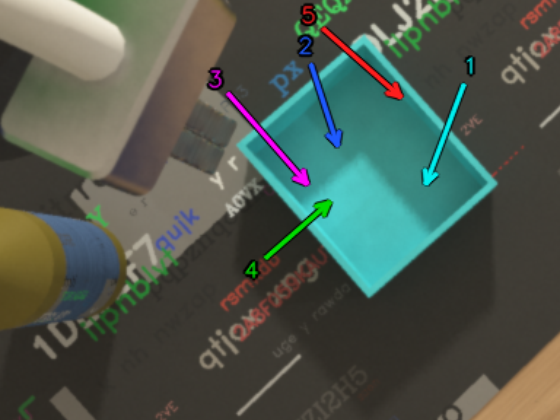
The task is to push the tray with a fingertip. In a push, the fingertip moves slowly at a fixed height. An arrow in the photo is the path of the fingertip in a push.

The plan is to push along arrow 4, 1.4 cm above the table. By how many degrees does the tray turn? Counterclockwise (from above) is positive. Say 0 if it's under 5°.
0
